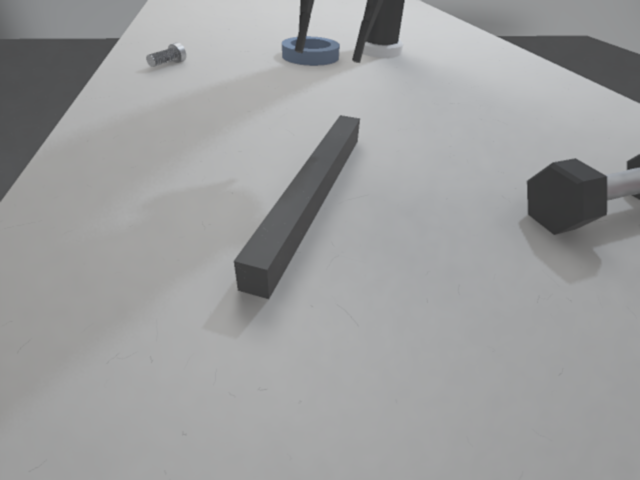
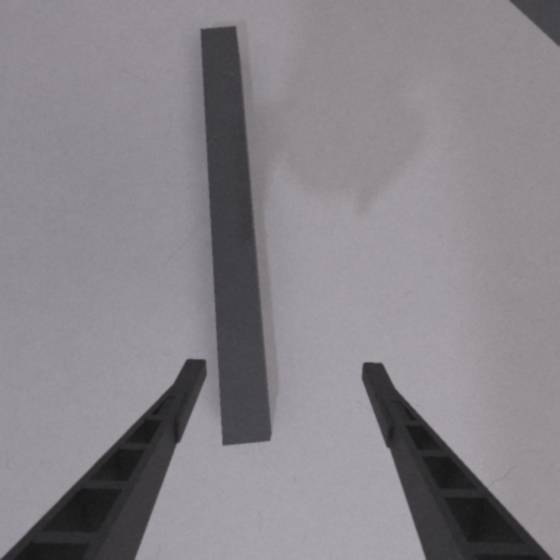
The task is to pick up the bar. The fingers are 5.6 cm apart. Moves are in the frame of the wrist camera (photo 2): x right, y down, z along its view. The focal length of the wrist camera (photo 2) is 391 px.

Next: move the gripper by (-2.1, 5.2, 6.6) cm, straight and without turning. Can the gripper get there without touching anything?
Yes.

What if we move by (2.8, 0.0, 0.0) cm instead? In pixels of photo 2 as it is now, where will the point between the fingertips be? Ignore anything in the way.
(361, 369)

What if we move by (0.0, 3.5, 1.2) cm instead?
(283, 451)

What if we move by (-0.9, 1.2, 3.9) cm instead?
(263, 375)

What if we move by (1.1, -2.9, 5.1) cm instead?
(305, 285)
